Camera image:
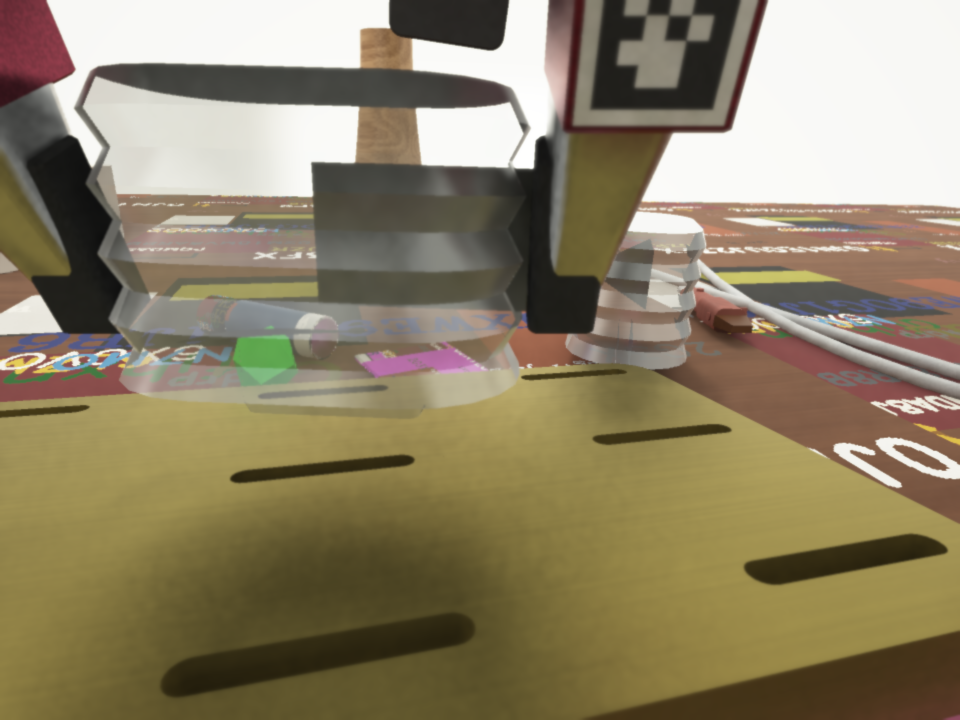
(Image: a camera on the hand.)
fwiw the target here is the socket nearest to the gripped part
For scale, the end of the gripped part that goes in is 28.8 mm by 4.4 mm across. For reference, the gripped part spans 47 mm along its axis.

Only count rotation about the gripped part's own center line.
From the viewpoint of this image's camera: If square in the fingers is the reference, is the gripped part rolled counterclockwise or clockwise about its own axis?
clockwise
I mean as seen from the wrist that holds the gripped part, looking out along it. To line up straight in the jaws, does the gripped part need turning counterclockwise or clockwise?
counterclockwise
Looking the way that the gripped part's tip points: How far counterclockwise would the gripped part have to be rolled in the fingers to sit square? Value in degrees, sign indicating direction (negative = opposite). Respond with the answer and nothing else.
2
